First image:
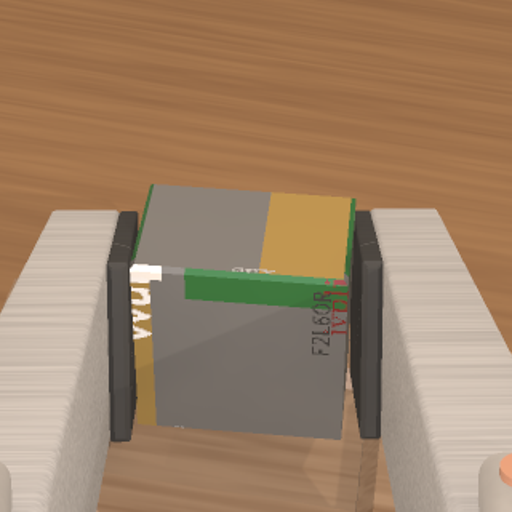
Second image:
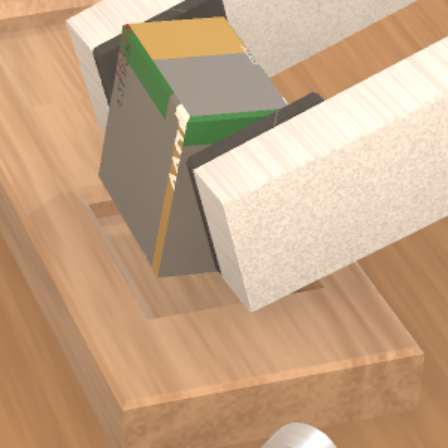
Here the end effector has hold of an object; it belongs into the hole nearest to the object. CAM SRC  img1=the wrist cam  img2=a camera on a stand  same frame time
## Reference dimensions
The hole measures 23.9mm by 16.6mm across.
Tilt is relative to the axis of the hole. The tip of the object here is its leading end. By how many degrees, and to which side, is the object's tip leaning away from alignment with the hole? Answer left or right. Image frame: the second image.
8 degrees, left

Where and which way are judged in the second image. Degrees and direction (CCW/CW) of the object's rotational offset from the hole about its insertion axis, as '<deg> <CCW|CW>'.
2 CCW

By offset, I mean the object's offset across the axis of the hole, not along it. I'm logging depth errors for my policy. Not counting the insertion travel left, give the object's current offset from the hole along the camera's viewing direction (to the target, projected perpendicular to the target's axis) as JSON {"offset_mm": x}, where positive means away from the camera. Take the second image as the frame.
{"offset_mm": -1}

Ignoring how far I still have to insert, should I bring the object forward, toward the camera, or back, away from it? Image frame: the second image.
I should bring it back.

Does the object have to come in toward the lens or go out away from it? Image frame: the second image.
out

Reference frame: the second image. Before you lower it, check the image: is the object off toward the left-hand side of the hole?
Yes

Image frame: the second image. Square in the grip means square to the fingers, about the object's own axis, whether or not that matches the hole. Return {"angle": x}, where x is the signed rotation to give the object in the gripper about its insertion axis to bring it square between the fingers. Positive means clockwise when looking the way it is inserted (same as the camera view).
{"angle": -7}
